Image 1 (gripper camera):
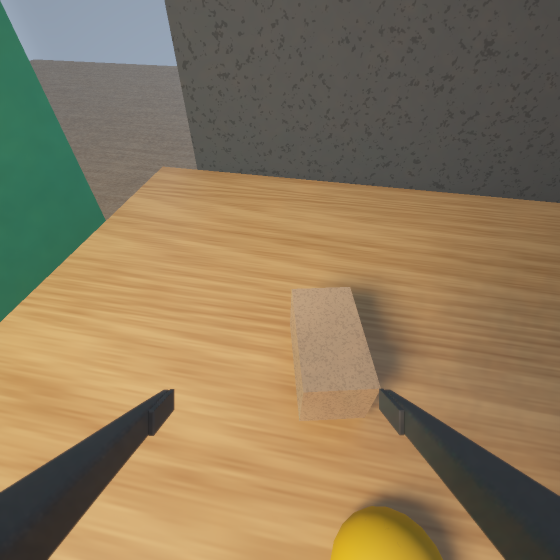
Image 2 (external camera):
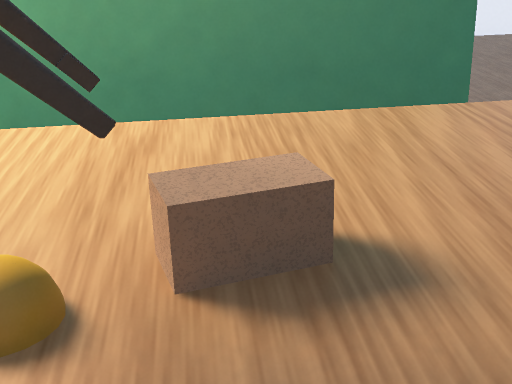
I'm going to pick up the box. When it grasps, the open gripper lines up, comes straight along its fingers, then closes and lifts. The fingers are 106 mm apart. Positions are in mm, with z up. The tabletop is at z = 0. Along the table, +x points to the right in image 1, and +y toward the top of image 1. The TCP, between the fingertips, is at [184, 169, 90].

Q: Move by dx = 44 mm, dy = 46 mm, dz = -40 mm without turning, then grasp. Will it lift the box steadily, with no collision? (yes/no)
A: yes

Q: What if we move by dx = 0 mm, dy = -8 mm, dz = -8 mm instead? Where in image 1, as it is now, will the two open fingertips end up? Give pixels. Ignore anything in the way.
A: [174, 420] and [377, 419]

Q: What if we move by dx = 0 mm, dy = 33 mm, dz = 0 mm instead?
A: [188, 344] and [365, 344]
